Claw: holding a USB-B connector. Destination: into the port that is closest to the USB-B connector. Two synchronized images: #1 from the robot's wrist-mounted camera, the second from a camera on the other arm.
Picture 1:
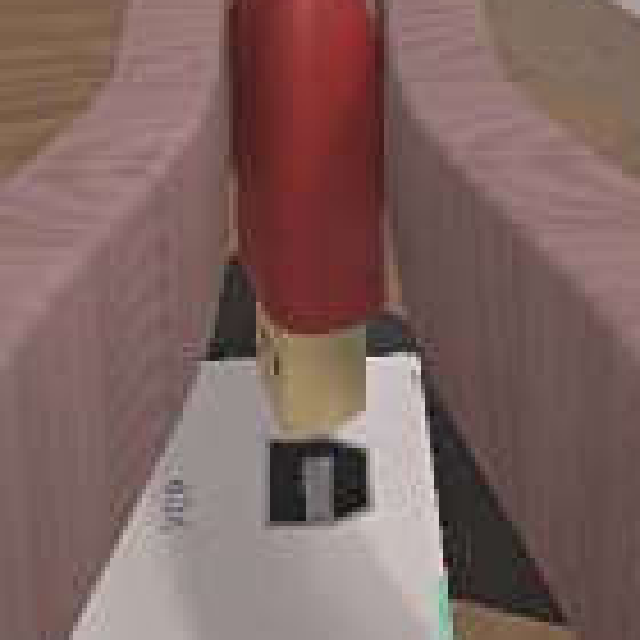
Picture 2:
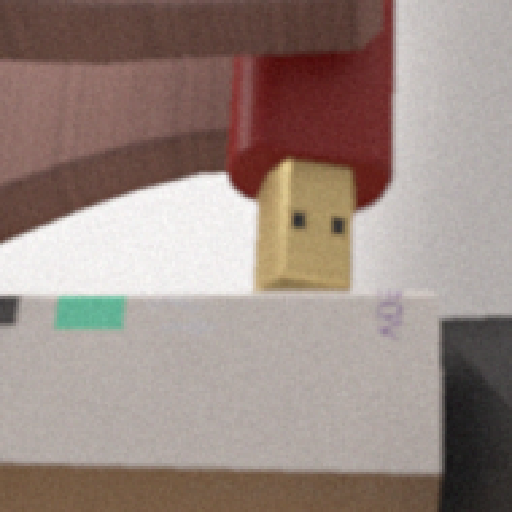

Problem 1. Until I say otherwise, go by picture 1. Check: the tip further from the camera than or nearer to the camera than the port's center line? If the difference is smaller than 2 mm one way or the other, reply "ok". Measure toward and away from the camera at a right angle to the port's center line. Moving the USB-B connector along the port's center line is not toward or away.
further
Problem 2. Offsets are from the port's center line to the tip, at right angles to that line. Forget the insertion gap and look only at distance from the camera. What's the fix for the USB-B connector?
Move it toward the camera.
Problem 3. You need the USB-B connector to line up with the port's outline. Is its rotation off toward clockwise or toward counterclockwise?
It's off toward counterclockwise.
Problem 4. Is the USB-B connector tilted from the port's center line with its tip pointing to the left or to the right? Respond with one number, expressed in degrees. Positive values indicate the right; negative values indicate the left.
0
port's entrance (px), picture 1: (318, 480)
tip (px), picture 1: (313, 399)
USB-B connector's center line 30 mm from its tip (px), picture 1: (304, 82)
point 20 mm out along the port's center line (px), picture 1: (312, 271)
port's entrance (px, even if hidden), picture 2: (252, 340)
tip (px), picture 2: (304, 299)
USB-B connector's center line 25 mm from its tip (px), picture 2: (313, 67)
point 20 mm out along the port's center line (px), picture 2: (262, 148)
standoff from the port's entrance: 4 mm
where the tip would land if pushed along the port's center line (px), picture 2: (303, 341)
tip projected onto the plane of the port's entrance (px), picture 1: (314, 440)
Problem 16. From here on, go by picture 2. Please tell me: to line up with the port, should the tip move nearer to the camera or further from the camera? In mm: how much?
0 mm
